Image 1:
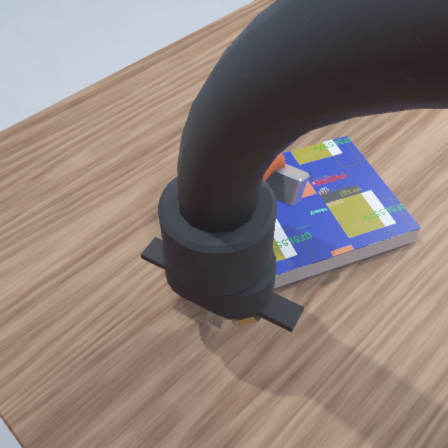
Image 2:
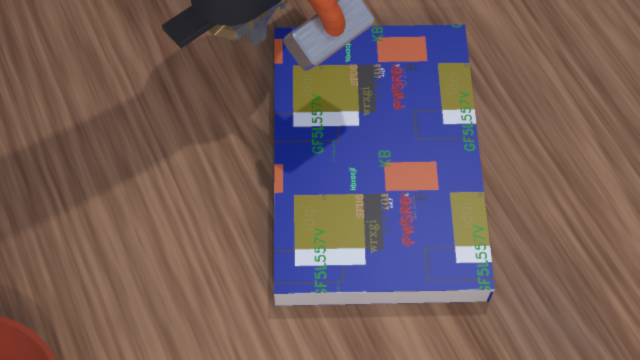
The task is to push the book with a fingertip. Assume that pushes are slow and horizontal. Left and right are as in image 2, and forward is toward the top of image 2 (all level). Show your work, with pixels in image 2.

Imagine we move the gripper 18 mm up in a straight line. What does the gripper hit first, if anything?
Path of the gripper's tip: (253, 35) to (251, 19)
Height above the table: 12 mm to 30 mm
Nothing is in the way.
Answer: Nothing
